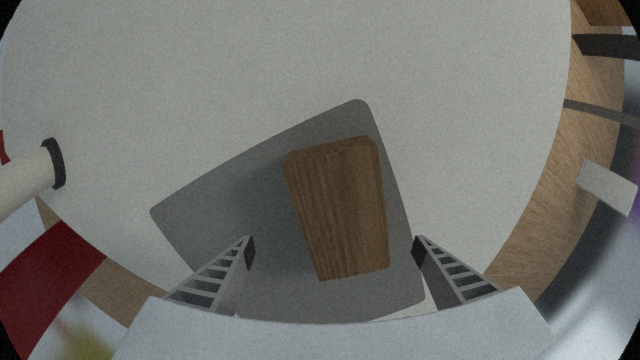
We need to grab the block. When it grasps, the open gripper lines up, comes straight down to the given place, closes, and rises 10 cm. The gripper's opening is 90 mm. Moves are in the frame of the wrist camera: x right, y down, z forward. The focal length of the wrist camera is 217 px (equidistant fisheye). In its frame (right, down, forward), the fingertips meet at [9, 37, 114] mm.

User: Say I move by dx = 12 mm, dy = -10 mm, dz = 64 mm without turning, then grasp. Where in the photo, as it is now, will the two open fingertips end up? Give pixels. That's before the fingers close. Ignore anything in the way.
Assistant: [289, 211] and [395, 211]

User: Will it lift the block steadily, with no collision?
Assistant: Yes
